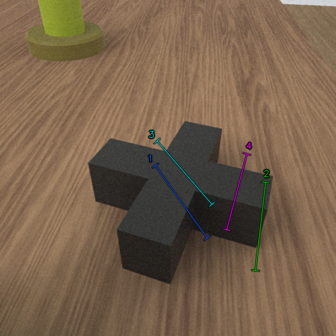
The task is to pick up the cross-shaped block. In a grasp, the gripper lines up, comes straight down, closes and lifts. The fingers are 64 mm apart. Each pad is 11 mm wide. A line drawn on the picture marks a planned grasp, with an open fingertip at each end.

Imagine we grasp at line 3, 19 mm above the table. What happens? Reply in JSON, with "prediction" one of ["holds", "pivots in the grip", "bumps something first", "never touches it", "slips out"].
{"prediction": "bumps something first"}
